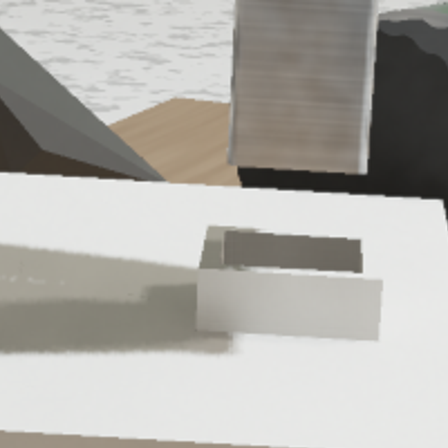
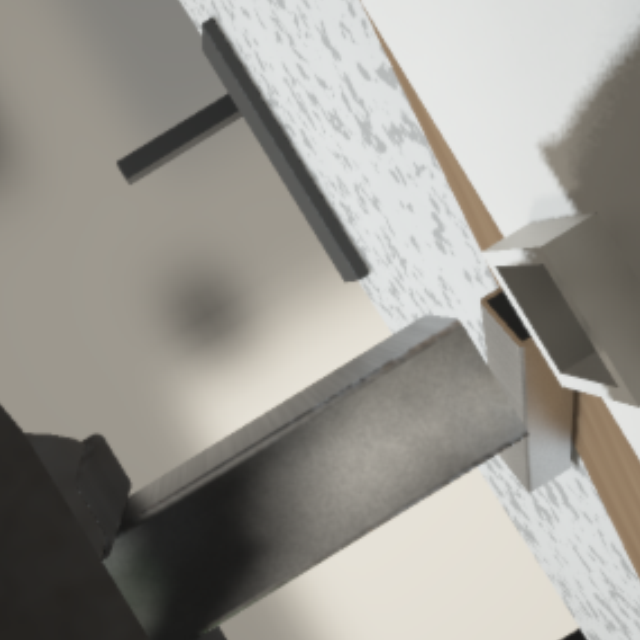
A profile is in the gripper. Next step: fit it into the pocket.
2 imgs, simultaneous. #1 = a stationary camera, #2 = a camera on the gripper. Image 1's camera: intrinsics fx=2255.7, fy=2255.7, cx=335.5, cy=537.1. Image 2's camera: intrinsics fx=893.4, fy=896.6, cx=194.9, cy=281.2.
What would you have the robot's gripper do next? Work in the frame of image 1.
It's lined up and straight, so slide it straight in.
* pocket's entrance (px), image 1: (292, 251)
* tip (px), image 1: (297, 155)
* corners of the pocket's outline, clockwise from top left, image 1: (225, 230), (361, 238), (363, 273), (218, 264)
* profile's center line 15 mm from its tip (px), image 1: (305, 17)
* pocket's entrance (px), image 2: (552, 322)
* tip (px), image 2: (473, 371)
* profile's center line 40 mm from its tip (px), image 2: (181, 550)
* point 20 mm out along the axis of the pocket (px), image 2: (406, 412)
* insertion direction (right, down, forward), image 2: [0.85, -0.52, 0.00]
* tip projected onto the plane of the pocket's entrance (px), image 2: (552, 322)
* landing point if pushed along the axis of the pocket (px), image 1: (292, 251)
